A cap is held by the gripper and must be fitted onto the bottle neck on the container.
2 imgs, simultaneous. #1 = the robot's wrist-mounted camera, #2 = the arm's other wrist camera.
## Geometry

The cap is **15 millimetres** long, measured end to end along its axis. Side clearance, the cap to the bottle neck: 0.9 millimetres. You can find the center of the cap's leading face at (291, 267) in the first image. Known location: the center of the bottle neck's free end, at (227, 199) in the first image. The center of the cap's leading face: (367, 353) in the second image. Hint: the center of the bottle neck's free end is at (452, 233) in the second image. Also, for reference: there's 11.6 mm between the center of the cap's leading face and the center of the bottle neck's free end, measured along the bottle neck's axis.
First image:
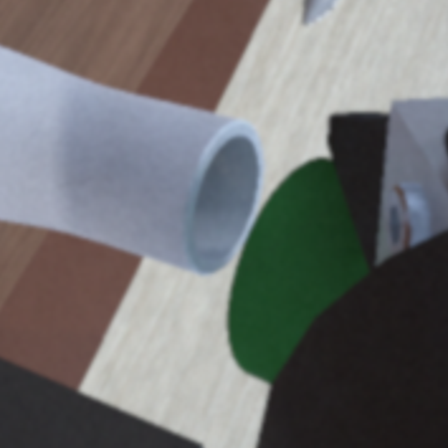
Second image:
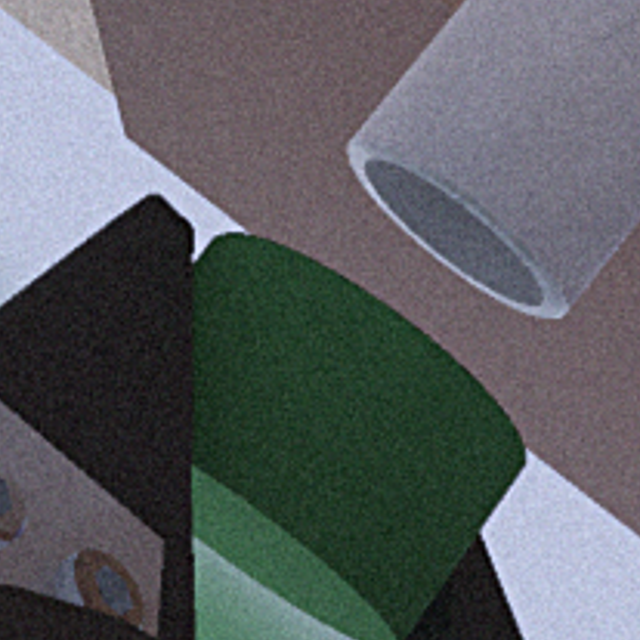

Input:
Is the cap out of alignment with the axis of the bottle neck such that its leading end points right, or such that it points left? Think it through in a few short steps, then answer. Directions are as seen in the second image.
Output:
Leading end at (367, 353)
10 mm back along its center line: (280, 472)
If it were straight, that would be at (274, 469)
The difference has a component of 6.5 px right
At about 15.14 px/mm, that's 6.5 / 15.14 = 0.4 mm
Its rear end leans asin(0.4 / 10) = 2° that way, so its leading end points left
So: left
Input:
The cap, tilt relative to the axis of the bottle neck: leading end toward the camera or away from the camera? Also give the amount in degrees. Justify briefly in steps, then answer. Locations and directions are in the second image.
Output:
Leading end at (367, 353)
10 mm back along its center line: (280, 472)
If it were straight, that would be at (274, 469)
The difference has a component of 1.3 px toward the camera
At about 1.48 px/mm, that's 1.3 / 1.48 = 0.9 mm
Its rear end leans asin(0.9 / 10) = 5° that way, so its leading end points away from the camera
So: away, 5°
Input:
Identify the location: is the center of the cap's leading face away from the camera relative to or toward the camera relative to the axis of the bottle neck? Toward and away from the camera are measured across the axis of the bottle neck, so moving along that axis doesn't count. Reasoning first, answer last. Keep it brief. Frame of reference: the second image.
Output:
The second image: leading end at (367, 353), bottle neck at (452, 233)
The first image: leading end at (291, 267), bottle neck at (227, 199)
Let g be the gap along the axis, d the offset away from the second image's camera, and s the offset to the right in the second image
s ≈ 0.6 mm
In the second image it looks 9.8 mm out along the axis: 0.97 g + 0.23 d = 9.8
In the first image it looks 5.4 mm across the axis (down is positive): -0.9 d - 0.44 s = 5.4
Solving: g = 11.6 mm, d = -6.3 mm
So: toward
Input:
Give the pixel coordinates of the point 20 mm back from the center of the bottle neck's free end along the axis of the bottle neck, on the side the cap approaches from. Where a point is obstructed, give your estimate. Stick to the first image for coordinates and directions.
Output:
(384, 243)
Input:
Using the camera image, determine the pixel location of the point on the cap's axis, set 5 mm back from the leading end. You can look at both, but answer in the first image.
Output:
(330, 282)
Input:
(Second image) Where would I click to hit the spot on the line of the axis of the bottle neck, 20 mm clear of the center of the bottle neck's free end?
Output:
(275, 453)
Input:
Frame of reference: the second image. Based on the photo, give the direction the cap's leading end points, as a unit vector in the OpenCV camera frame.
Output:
[0.58, -0.78, 0.22]
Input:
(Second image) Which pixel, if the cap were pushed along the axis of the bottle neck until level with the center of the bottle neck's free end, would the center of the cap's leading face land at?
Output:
(473, 222)
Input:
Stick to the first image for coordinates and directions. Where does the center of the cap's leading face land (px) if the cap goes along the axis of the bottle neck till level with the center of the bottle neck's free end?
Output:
(203, 239)
